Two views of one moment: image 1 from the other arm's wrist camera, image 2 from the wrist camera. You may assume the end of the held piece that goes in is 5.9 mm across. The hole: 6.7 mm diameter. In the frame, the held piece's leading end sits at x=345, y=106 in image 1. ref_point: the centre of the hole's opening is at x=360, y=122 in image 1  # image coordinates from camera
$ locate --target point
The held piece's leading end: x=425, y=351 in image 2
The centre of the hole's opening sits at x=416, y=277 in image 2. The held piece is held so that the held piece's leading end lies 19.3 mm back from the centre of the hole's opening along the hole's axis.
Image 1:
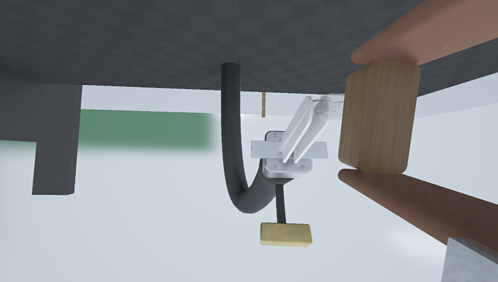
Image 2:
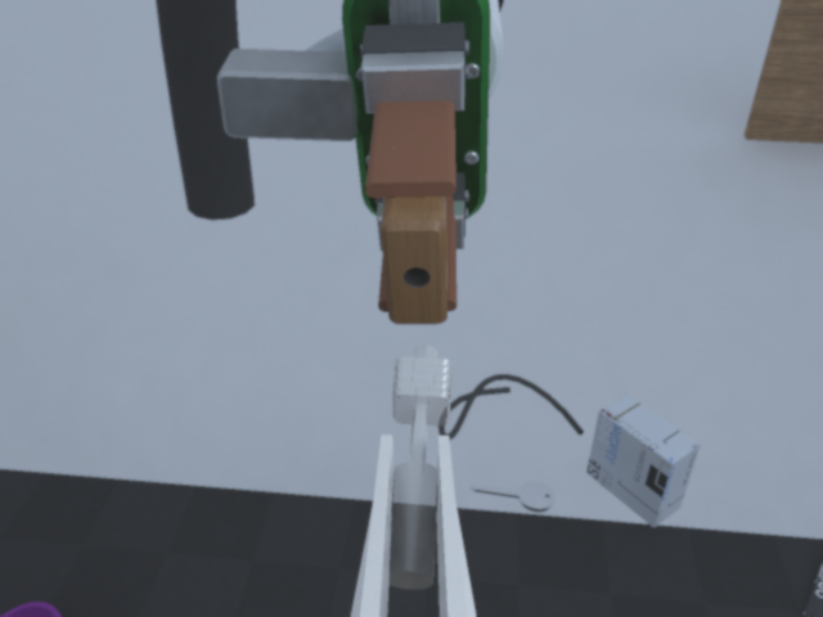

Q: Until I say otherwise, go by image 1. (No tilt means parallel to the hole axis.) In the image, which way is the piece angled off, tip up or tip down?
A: Tip down

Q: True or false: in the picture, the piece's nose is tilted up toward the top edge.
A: False

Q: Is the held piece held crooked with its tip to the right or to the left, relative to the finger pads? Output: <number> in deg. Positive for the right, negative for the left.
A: 3

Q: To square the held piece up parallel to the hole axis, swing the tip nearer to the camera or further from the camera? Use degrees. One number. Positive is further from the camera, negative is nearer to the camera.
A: -1

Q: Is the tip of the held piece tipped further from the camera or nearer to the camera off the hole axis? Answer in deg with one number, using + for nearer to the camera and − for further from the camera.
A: -1

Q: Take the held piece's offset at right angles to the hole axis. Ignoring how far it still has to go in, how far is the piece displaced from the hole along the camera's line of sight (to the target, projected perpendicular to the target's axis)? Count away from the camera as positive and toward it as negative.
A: +3.7 mm

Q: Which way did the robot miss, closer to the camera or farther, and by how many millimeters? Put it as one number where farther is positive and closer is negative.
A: +3.7 mm
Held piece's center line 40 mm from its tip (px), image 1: x=316, y=106
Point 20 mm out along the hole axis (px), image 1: x=338, y=122
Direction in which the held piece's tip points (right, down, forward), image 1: [0.03, 0.18, -0.98]
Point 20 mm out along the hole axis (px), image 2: x=414, y=330
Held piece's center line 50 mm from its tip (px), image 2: x=412, y=534
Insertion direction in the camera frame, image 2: [0.03, -0.70, 0.72]
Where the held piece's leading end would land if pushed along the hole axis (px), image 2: x=426, y=300
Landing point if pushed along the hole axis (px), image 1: x=368, y=102
